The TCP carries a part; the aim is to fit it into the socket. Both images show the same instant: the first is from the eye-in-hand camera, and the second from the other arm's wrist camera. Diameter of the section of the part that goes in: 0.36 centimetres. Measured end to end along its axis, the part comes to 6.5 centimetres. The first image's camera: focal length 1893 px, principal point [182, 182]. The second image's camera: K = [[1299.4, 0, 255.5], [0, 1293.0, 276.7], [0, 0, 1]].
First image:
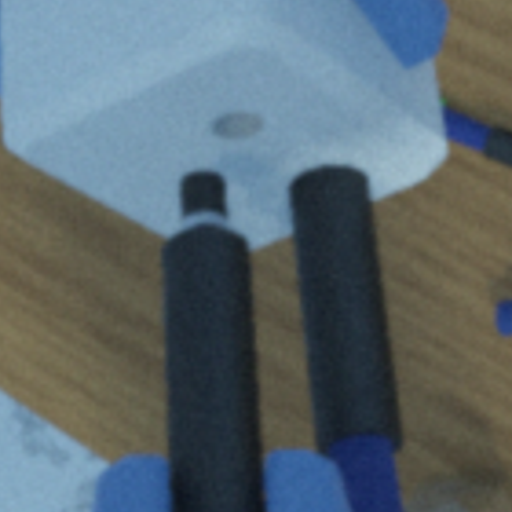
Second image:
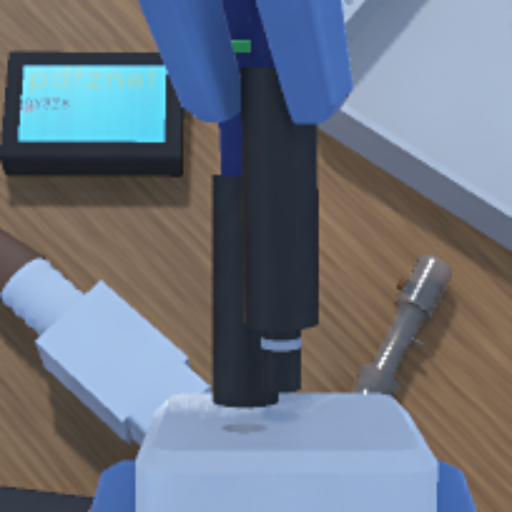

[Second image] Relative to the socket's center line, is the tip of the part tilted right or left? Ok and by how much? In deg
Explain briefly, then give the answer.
Tip at [281, 388]
20 mm back along its center line: [280, 170]
If it were straight, that would be at [282, 170]
The difference has a component of 2.3 px left
At about 11.18 px/mm, that's 2.3 / 11.18 = 0.2 mm
Its tail end leans asin(0.2 / 20) = 1° that way, so its tip points right
Answer: 1 degree right
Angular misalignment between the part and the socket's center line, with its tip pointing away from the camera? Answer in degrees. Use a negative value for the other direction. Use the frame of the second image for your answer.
4
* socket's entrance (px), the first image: [237, 126]
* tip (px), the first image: [202, 181]
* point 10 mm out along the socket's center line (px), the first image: [248, 240]
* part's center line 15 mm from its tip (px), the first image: [210, 354]
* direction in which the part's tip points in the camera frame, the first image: [-0.03, -0.84, 0.54]
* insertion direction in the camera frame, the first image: [-0.07, -0.87, 0.49]
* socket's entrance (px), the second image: [244, 428]
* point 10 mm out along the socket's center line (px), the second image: [244, 320]
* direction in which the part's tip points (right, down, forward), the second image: [0.01, 0.99, 0.16]
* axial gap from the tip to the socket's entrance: 3.8 mm
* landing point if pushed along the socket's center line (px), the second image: [281, 429]
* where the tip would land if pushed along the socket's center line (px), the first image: [199, 139]
